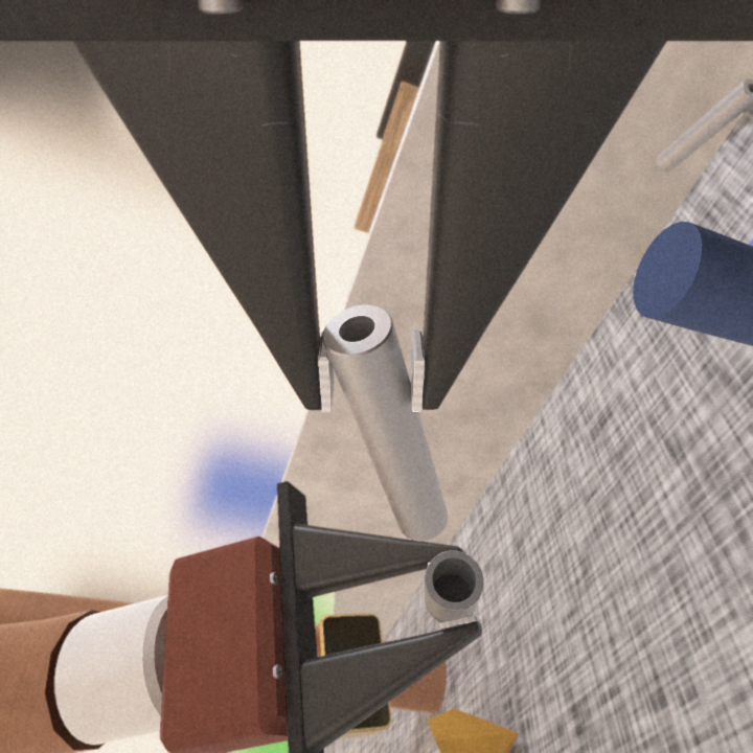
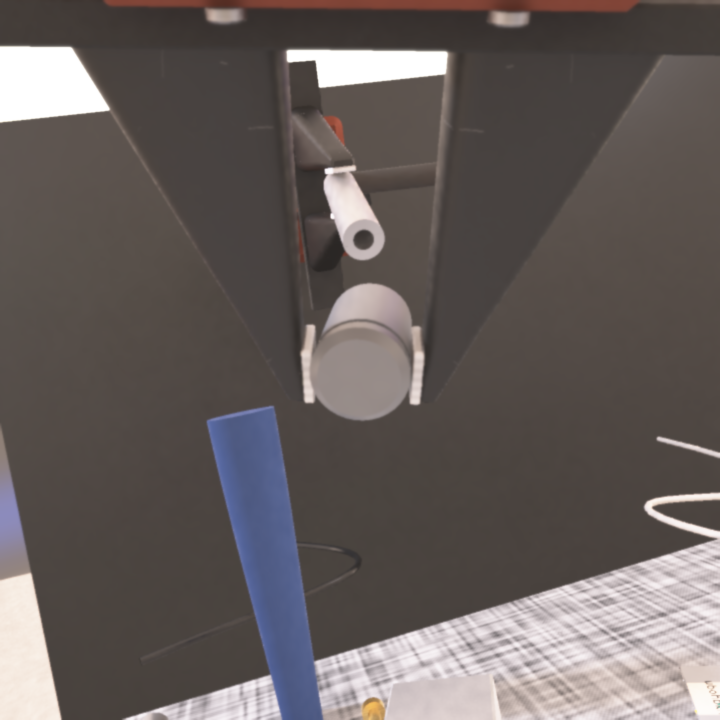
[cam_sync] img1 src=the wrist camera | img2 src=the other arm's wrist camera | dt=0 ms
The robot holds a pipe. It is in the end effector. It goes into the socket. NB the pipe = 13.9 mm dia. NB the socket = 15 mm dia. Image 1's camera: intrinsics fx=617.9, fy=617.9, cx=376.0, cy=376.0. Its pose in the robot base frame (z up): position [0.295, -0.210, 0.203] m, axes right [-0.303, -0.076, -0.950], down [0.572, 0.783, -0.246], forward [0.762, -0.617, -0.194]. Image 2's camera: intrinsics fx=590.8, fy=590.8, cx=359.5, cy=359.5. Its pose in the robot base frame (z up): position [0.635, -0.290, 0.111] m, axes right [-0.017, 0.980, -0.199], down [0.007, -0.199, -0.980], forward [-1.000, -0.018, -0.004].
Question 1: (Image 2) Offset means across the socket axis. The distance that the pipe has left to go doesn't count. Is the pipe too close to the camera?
Yes.

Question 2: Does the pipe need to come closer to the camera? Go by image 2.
No.

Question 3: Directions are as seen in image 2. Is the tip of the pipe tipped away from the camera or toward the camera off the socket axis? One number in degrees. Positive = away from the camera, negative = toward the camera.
4

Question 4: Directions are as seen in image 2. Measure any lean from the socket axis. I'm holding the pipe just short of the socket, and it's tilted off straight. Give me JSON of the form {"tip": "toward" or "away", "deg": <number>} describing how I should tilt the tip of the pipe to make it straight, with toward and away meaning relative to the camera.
{"tip": "toward", "deg": 4}

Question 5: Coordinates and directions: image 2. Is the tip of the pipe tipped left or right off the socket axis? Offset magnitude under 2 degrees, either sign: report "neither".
right

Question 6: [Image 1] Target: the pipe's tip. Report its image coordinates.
(422, 517)

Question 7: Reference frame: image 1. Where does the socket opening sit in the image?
(454, 579)

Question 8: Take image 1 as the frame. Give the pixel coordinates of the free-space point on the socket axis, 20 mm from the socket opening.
(456, 565)

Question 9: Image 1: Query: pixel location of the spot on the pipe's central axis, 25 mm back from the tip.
(404, 467)

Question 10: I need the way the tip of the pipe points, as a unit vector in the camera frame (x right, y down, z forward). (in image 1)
[0.22, 0.66, 0.72]

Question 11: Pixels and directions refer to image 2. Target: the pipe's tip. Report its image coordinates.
(363, 239)

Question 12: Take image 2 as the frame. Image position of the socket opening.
(370, 322)

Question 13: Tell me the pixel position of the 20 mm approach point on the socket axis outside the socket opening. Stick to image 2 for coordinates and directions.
(375, 299)

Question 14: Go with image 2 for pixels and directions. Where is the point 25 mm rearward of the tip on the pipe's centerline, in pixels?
(353, 217)

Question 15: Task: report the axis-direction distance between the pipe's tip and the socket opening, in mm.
55

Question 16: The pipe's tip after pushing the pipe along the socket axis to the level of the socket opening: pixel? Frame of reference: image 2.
(345, 283)

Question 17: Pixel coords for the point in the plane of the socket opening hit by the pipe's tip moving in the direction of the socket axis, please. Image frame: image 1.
(422, 565)

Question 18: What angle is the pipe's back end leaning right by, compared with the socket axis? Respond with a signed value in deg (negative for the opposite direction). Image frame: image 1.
-9

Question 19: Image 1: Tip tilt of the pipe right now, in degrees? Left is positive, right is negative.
-9°
